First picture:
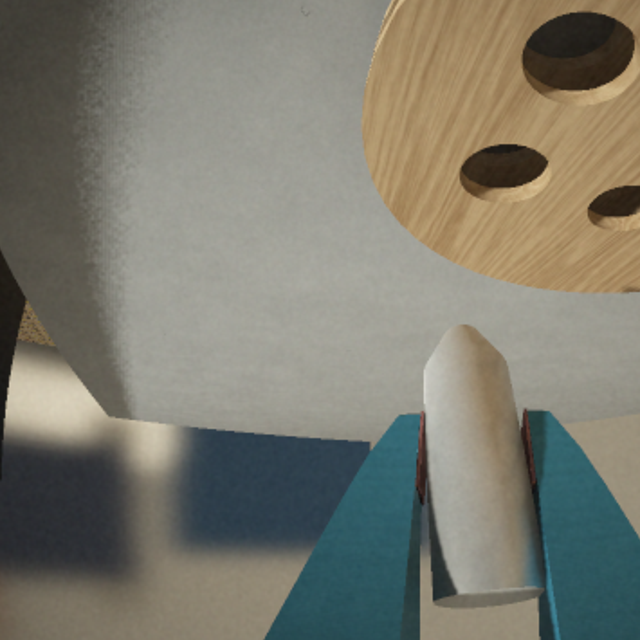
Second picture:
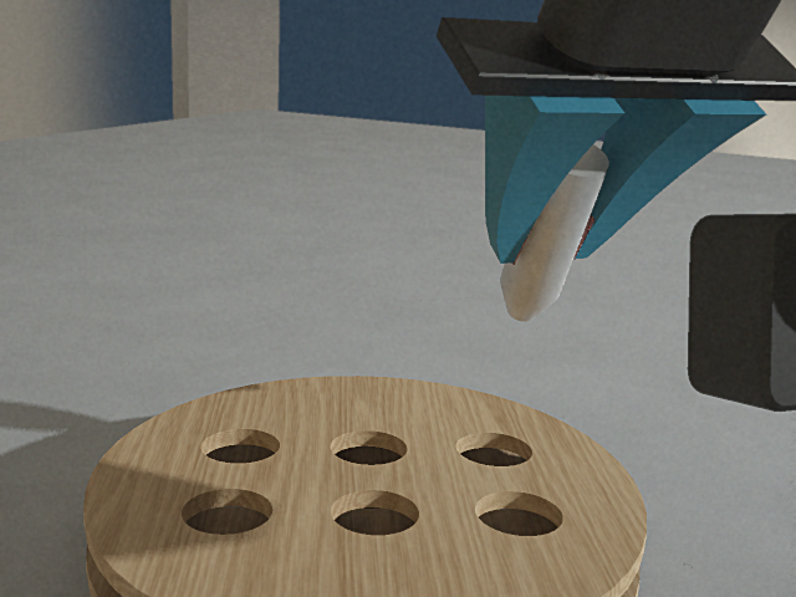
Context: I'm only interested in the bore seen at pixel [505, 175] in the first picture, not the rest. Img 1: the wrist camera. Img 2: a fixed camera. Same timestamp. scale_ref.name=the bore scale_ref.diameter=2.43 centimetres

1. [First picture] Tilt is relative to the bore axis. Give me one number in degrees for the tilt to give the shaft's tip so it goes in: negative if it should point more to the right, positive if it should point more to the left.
-5°
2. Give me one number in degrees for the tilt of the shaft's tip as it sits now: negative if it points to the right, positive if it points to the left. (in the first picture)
+5°
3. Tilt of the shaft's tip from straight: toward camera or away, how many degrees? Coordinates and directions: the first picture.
Away, 27°
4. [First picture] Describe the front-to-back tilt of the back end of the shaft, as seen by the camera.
Leaning toward the camera
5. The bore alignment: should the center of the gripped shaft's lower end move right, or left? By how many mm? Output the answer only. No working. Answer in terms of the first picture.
right, 13.1 mm
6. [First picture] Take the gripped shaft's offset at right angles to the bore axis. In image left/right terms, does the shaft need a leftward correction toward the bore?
No
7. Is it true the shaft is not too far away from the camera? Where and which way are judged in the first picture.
No
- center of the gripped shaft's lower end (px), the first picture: (462, 338)
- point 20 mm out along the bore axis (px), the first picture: (511, 237)
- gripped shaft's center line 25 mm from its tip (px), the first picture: (471, 423)
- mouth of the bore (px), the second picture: (494, 448)
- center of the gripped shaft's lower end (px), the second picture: (520, 311)
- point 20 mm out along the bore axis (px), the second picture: (499, 390)
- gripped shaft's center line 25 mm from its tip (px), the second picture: (541, 253)
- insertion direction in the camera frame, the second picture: [-0.05, 0.96, 0.29]
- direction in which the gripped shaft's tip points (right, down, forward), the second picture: [-0.16, 0.72, 0.68]
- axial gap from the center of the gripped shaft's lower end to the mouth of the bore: 41.4 mm
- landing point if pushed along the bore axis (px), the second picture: (509, 429)
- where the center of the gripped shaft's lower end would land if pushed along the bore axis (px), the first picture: (459, 202)
